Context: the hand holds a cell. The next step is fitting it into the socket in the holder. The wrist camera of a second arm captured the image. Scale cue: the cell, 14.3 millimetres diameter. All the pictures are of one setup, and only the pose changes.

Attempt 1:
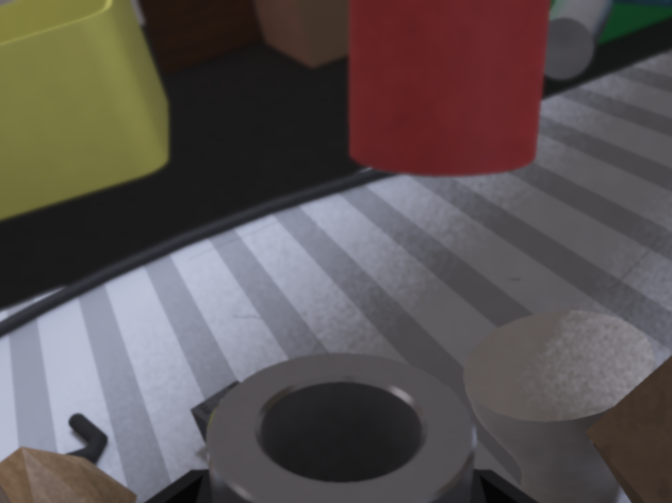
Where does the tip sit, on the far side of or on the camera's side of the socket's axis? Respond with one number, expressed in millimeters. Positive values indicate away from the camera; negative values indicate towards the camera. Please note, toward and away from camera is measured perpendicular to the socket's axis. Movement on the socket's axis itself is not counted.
+1.7
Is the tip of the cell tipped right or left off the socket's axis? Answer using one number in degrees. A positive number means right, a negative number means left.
+1
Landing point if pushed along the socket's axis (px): (423, 416)

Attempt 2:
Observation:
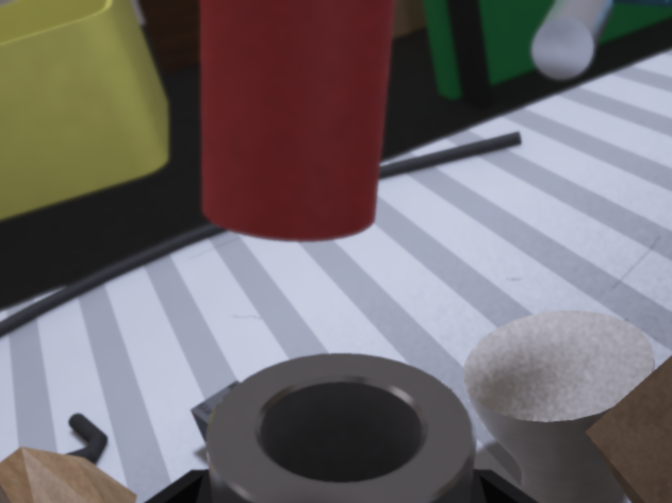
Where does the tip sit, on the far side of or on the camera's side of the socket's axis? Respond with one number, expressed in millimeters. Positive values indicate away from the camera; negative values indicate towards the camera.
+3.0
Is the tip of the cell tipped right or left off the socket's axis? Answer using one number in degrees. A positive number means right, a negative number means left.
-4
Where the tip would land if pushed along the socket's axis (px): (296, 406)
